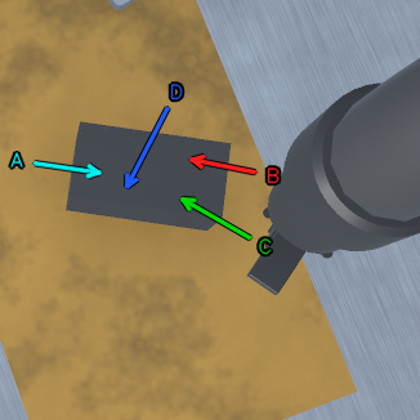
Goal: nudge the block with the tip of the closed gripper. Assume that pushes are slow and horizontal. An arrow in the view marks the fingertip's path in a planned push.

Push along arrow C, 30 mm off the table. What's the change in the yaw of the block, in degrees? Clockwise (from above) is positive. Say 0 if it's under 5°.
0

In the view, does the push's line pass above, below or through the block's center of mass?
Through it

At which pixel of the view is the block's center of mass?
(145, 178)

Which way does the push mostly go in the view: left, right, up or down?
left
